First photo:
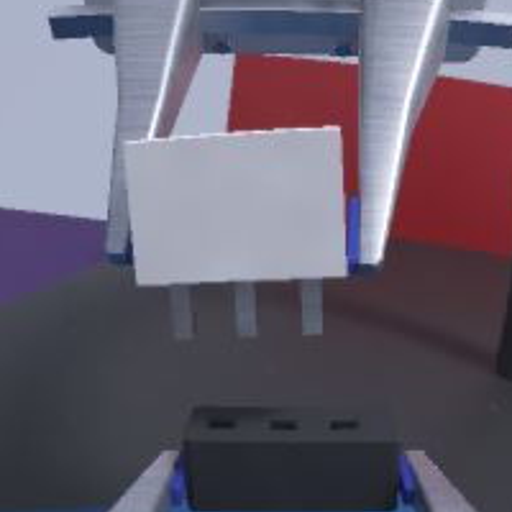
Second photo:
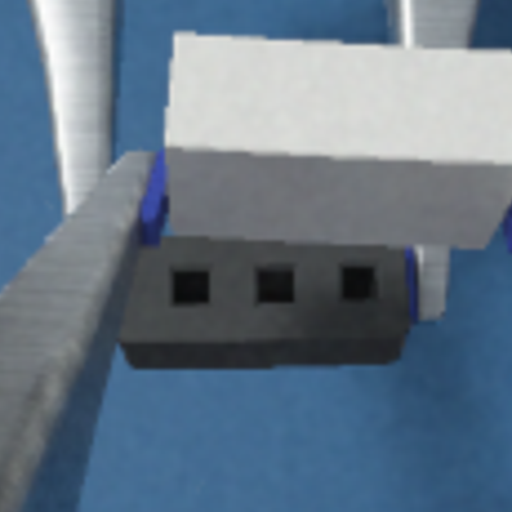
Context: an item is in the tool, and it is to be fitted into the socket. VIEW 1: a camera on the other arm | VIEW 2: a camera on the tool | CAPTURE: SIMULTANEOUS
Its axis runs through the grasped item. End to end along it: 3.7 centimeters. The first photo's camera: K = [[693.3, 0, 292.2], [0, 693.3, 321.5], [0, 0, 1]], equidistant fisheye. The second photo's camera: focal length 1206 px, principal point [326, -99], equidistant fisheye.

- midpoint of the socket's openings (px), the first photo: [281, 422]
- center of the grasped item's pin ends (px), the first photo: [248, 333]
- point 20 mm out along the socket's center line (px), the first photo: [281, 325]
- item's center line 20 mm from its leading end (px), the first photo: [241, 227]
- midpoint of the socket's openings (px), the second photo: [276, 284]
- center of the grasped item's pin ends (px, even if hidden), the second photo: [321, 227]
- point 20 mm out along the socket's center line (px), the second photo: [275, 236]
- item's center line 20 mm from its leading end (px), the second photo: [336, 165]
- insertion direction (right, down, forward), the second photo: [-0.03, 0.59, 0.81]
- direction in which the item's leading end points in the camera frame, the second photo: [-0.09, 0.59, 0.80]
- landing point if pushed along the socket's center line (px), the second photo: [317, 273]
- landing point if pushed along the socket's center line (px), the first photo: [250, 425]
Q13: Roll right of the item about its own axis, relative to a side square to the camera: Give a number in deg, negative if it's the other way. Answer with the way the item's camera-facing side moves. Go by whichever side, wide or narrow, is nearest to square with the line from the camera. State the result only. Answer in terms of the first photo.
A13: -8.4
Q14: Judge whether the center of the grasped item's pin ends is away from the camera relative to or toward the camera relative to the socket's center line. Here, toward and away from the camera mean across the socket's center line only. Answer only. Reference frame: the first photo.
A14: toward
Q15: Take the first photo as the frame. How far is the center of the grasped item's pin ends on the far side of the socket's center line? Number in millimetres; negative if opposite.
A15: -1.3
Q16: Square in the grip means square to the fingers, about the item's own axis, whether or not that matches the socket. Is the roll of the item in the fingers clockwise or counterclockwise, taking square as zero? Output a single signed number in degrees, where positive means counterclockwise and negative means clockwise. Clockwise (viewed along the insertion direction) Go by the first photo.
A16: 0.0
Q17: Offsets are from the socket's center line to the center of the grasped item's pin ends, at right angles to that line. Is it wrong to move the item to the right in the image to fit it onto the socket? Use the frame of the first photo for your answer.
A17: No
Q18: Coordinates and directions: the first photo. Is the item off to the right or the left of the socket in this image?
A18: The left
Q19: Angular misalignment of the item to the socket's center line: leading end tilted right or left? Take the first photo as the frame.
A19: right
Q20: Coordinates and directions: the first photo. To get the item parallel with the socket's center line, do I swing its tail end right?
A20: yes
